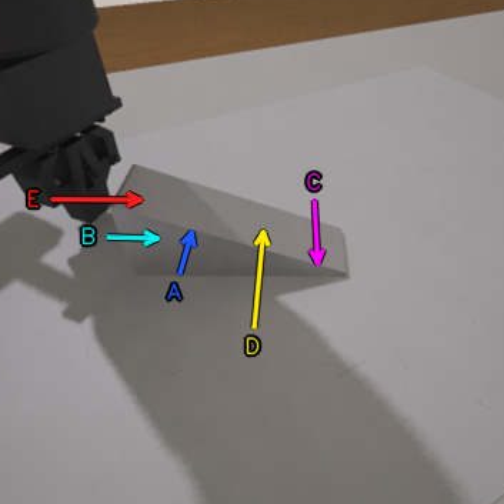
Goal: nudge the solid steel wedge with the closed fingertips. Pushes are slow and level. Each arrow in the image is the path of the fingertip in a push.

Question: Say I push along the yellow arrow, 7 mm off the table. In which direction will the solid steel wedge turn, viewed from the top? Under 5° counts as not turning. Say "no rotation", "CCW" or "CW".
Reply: CCW
